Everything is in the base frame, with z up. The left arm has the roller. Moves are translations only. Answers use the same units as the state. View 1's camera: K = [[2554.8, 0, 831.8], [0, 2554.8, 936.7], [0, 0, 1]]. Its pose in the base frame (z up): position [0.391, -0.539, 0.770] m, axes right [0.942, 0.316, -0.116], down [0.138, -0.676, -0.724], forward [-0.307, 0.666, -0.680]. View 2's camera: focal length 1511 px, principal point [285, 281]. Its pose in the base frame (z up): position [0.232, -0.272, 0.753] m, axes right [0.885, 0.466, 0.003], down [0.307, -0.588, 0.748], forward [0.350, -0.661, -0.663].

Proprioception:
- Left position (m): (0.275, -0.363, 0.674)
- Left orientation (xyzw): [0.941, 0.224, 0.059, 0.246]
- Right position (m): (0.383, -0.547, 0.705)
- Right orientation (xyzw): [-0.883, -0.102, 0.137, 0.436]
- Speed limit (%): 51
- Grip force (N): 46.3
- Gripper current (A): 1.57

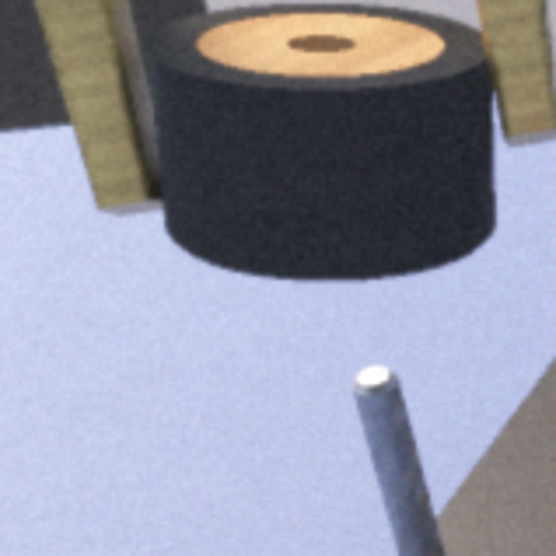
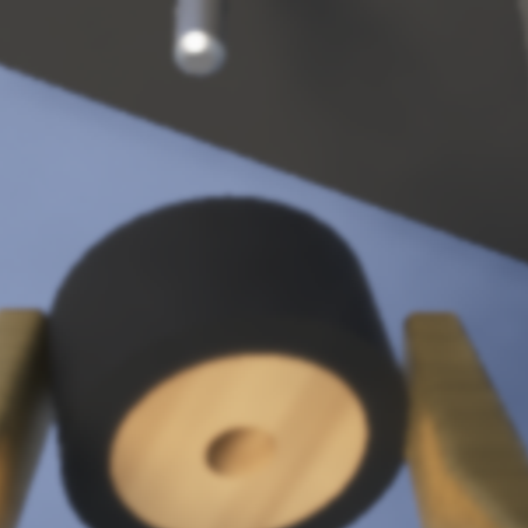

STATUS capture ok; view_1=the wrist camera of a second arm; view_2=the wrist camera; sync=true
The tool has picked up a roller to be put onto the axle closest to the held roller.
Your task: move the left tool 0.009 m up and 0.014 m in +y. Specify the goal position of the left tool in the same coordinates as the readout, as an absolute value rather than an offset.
(0.275, -0.349, 0.683)
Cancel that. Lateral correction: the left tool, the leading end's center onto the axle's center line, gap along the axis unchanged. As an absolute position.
(0.268, -0.353, 0.674)
